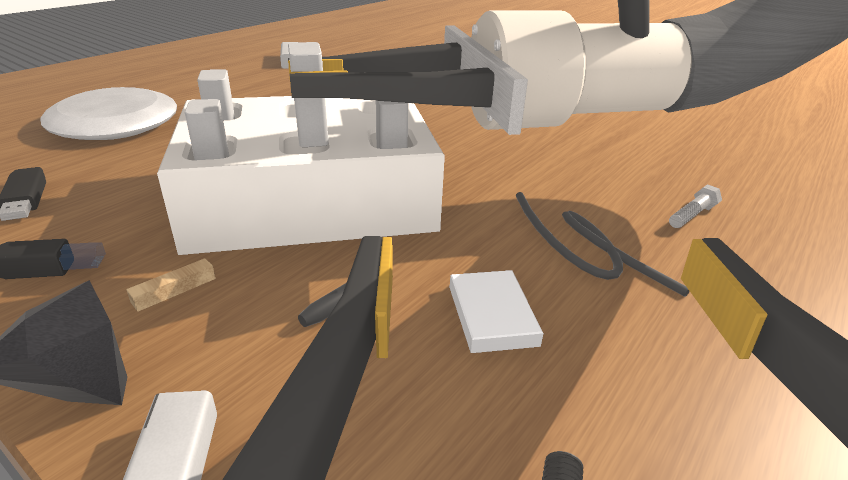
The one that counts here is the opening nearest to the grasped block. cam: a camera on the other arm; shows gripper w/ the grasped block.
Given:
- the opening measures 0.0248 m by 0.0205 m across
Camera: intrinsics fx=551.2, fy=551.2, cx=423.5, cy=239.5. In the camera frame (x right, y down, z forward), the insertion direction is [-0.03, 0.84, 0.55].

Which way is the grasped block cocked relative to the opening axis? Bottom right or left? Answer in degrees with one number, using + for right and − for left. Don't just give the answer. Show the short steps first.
Bottom at (313, 138)
30 mm back along its center line: (307, 80)
If it were straight, that would be at (308, 79)
The difference has a component of 0.9 px left
At about 2.16 px/mm, that's 0.9 / 2.16 = 0.4 mm
Its top leans asin(0.4 / 30) = 1° that way, so its bottom points right
Final answer: +1

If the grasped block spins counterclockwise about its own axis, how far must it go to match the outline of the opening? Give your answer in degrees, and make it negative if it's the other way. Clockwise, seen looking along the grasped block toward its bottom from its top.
-1

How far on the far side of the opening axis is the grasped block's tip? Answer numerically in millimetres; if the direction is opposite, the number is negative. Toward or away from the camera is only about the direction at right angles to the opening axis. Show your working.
Bottom at (313, 138), opening at (303, 142)
Gap along the axis ≈ 2.2 mm
Pushed straight in, it lands at (313, 143)
Its miss has a component of 1.5 px toward the camera
Scale that way ≈ 0.79 px/mm
Offset = 1.5 / 0.79 = 1.9 mm
Final answer: -1.9

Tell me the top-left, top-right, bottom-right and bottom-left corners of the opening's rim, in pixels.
(282, 133), (322, 131), (326, 150), (283, 153)

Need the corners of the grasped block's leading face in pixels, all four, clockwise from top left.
(298, 132), (325, 130), (328, 145), (300, 147)

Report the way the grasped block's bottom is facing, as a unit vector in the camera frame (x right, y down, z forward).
[-0.03, 0.81, 0.58]

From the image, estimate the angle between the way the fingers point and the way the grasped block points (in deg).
91°

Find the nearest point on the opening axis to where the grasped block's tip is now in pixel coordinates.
(303, 137)
